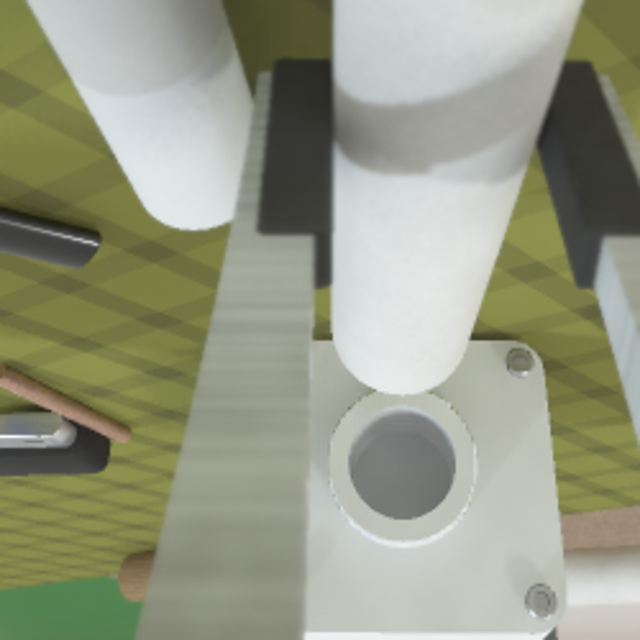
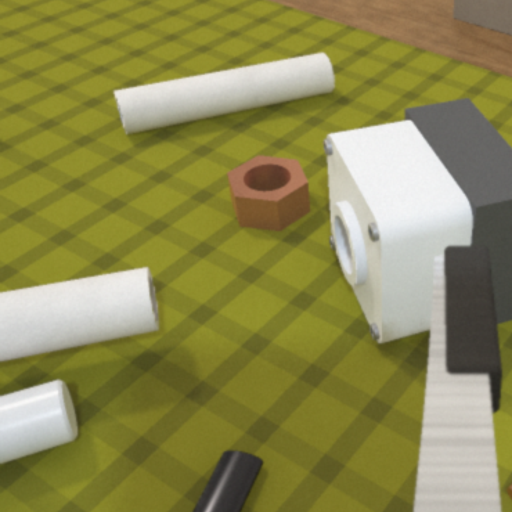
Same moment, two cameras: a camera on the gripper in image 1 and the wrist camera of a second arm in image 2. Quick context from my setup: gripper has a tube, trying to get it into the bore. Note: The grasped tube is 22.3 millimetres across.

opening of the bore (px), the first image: (402, 461)
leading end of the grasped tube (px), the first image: (399, 324)
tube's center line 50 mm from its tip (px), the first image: (423, 183)
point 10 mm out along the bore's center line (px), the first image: (401, 449)
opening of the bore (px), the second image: (343, 244)
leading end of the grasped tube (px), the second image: (153, 298)
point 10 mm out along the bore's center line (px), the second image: (317, 250)
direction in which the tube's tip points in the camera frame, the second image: [0.94, -0.17, 0.29]
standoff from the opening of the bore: 68.9 mm
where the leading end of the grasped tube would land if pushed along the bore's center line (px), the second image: (343, 254)
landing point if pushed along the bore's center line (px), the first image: (401, 437)
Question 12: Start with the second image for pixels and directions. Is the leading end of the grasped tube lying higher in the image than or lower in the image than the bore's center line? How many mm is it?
lower, 3.6 mm
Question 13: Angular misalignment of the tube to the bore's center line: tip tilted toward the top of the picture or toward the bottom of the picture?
down
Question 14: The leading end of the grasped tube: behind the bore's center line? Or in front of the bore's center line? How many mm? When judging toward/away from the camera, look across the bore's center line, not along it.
behind, 3.3 mm
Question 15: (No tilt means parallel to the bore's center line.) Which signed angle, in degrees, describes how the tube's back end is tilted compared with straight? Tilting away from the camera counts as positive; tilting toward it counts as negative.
+2°
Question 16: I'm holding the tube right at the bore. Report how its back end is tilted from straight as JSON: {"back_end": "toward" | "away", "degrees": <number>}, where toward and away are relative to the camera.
{"back_end": "away", "degrees": 2}
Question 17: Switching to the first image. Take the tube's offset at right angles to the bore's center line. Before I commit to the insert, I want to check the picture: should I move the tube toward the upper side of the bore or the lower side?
Move it toward the lower side in the picture.
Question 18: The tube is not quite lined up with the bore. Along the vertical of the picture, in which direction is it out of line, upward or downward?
Upward
